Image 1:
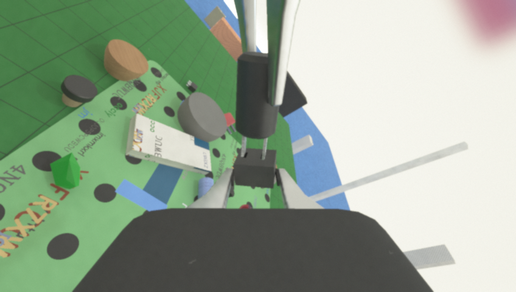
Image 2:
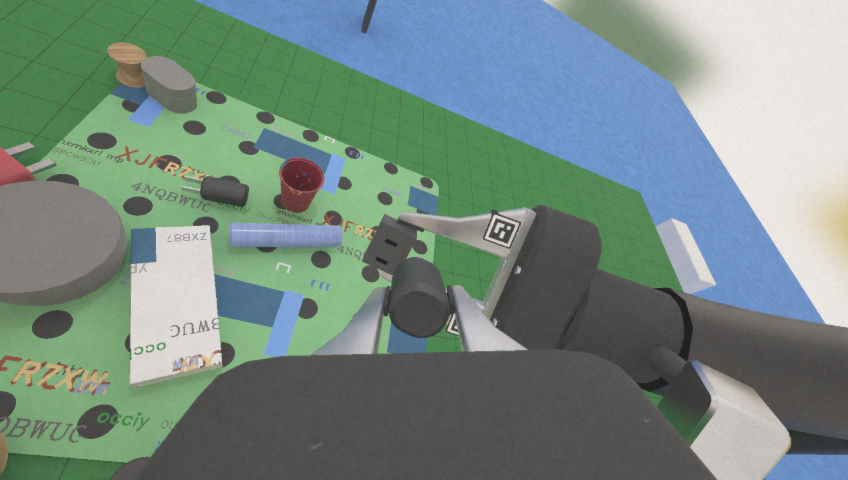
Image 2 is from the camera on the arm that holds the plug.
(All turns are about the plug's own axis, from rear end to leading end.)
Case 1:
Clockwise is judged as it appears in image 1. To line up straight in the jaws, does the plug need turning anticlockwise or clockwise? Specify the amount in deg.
anticlockwise, 28°

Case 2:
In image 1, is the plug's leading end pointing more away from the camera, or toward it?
away

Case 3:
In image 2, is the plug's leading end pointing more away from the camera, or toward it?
away
